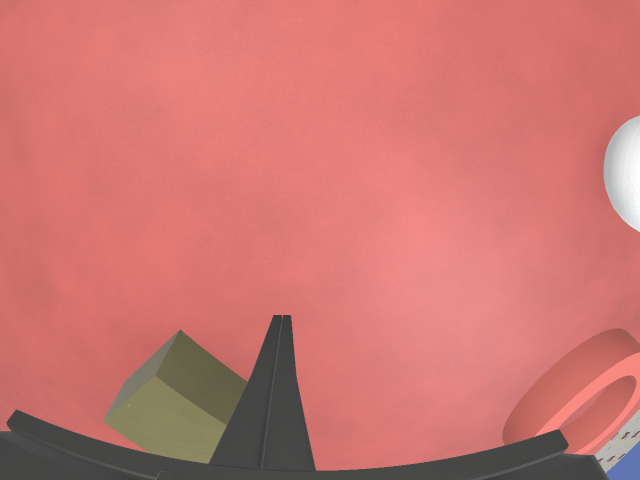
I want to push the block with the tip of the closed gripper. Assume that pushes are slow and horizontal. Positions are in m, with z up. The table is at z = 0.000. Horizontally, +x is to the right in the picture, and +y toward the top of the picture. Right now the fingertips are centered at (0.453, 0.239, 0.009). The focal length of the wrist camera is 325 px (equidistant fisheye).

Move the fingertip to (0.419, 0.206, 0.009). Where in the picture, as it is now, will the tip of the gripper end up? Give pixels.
(207, 392)

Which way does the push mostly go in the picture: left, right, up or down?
left

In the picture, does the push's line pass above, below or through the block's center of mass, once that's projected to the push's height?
Through it

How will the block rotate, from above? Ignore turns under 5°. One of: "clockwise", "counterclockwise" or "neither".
neither

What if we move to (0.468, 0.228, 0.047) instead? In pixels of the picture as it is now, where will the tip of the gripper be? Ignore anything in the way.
(331, 448)
